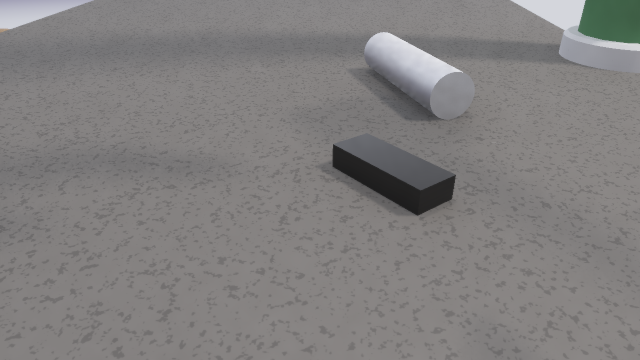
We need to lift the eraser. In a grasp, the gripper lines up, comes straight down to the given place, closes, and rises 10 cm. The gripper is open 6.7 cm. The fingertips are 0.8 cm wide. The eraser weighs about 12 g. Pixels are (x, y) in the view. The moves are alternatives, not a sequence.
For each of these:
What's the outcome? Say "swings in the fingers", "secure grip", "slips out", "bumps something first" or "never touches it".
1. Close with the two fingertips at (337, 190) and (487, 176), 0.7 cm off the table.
secure grip
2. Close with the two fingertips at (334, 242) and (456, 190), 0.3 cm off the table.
slips out
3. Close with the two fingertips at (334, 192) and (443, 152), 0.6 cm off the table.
secure grip
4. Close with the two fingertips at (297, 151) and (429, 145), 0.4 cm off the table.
slips out
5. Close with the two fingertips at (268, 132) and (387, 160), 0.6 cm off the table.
bumps something first
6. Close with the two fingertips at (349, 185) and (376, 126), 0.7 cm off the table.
secure grip
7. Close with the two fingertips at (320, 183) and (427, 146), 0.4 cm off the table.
secure grip
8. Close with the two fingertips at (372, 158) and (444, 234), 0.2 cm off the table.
bumps something first
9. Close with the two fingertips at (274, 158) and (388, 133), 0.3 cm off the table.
never touches it
